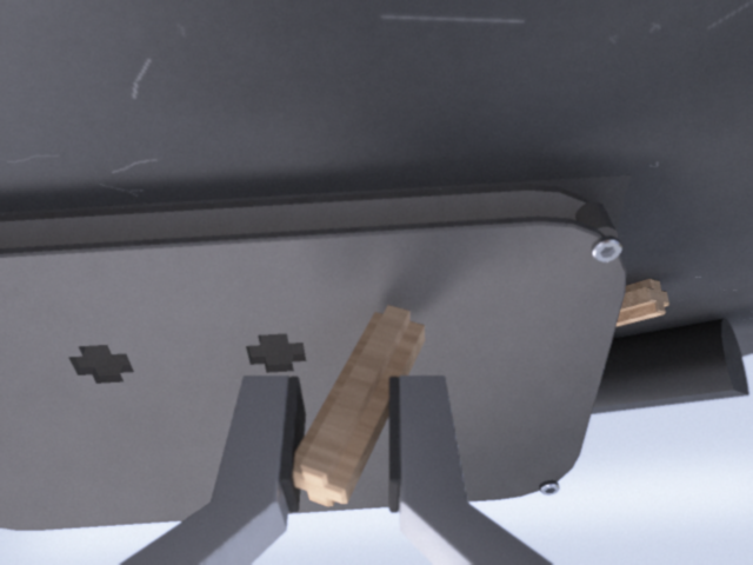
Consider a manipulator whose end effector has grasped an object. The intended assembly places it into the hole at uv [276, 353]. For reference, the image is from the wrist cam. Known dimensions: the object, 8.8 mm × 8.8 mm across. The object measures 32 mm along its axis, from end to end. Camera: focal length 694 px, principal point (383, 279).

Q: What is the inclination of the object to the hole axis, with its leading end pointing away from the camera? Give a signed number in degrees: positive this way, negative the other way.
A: -4

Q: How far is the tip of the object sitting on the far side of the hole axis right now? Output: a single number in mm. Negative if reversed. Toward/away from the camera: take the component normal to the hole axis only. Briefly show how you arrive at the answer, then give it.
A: Leading end at (401, 324), hole at (276, 353)
Gap along the axis ≈ 2.8 mm
Pushed straight in, it lands at (399, 312)
Its miss has a component of 40.3 px towards the camera
Scale that way ≈ 3.98 px/mm
Offset = 40.3 / 3.98 = 10.1 mm
=> -10.1

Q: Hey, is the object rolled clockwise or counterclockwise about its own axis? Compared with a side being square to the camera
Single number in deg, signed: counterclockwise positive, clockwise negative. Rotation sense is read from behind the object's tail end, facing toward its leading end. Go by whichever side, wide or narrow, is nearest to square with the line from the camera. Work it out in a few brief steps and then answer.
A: Across its leading end, its midline runs from (379, 318) to (423, 329)
Square to the camera, that would run from (380, 313) to (421, 334)
So it's rolled about 20° counterclockwise
=> 20

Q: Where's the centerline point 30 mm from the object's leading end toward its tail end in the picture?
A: (321, 477)

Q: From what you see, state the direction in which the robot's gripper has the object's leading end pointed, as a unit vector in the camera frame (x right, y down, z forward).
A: [0.38, -0.66, 0.65]

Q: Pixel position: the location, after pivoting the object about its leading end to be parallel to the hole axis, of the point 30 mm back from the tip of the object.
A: (417, 485)
